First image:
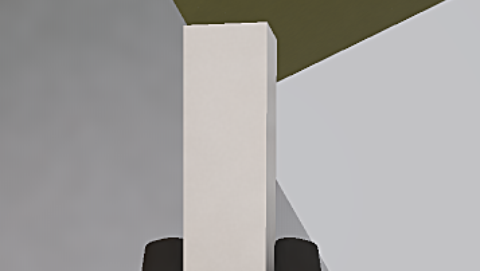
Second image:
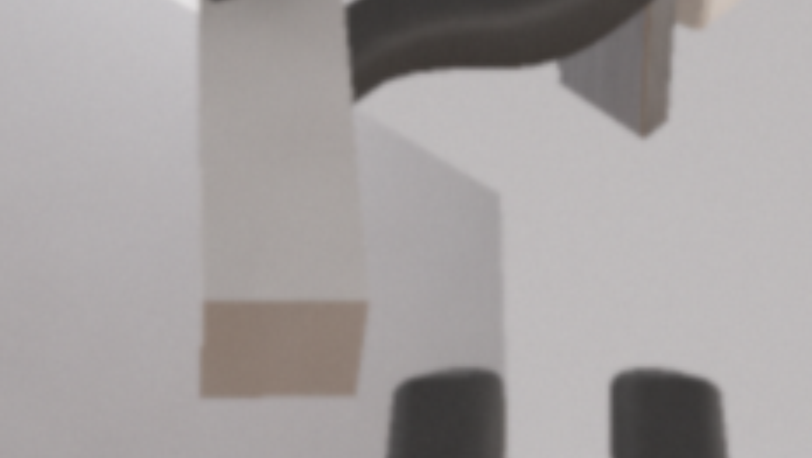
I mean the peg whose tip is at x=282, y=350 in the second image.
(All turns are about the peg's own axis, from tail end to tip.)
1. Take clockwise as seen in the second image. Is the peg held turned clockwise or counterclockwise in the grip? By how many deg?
11 degrees clockwise
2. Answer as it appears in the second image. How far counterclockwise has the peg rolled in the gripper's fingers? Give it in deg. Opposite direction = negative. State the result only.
-11
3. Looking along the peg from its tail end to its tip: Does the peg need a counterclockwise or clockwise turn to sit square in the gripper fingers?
Clockwise
